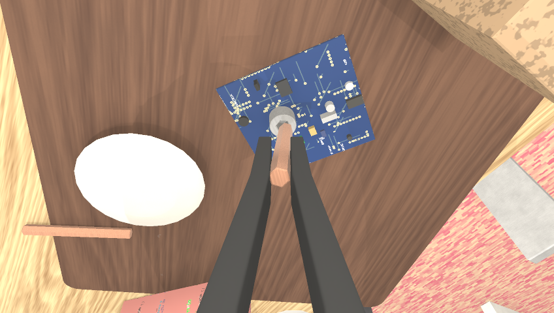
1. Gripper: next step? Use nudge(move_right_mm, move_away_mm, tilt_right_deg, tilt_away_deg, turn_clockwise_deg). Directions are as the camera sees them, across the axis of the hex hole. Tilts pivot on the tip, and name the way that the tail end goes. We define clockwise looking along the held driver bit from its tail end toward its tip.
nudge(-1.5, 4.0, 4, 21, -9)
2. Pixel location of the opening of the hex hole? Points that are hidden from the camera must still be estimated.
[283, 126]
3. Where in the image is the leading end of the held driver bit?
[285, 129]
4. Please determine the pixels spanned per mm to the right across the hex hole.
1.6
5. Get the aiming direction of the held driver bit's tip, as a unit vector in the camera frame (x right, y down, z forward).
[0.05, -0.29, 0.96]
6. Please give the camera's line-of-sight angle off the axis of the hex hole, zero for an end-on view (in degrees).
33
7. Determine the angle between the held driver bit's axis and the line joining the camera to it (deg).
13
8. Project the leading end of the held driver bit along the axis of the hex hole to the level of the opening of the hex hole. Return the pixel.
[284, 120]
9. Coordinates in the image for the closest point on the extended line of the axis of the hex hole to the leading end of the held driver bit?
[284, 134]
